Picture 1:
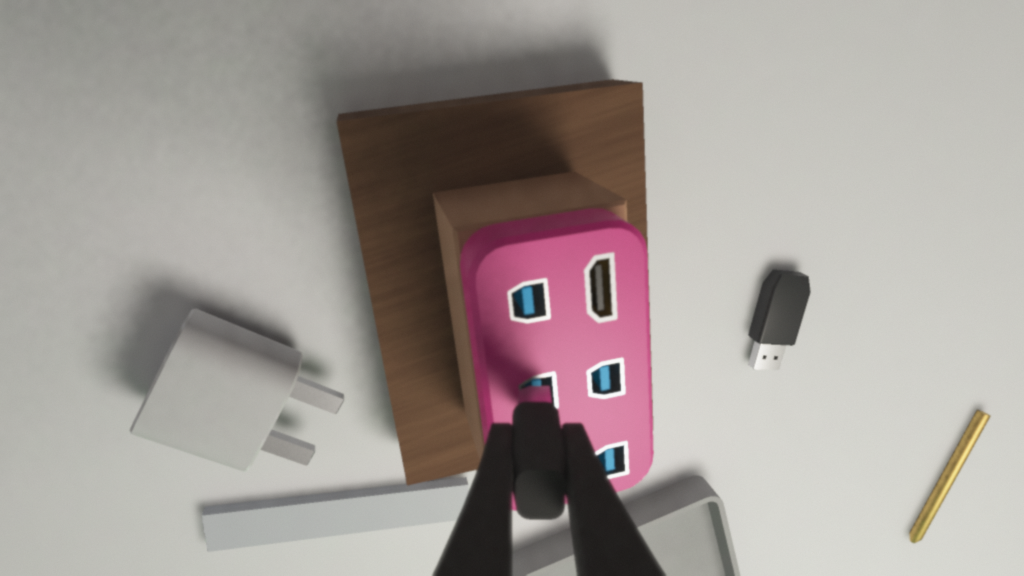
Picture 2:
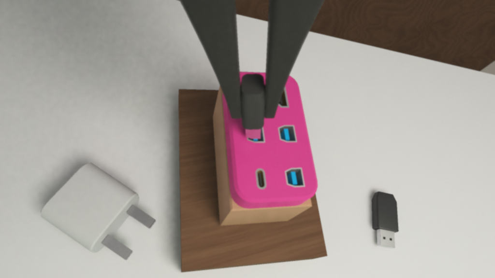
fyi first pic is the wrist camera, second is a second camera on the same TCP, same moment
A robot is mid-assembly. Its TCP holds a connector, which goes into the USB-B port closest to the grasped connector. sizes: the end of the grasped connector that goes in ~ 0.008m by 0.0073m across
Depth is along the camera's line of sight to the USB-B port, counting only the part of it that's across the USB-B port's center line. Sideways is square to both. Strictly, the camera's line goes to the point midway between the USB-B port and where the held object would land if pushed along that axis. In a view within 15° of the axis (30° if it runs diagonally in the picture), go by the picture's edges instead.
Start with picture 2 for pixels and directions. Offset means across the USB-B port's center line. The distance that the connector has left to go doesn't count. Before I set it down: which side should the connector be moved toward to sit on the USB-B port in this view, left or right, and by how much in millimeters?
Right, 1.4 millimeters
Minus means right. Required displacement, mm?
-1.4 mm
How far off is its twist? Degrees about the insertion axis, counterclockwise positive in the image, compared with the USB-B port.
-6
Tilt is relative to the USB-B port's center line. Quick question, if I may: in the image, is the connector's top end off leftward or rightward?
It is off 13° leftward.
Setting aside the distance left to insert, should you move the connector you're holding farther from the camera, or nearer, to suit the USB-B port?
Farther
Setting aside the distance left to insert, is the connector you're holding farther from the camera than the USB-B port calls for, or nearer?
Nearer
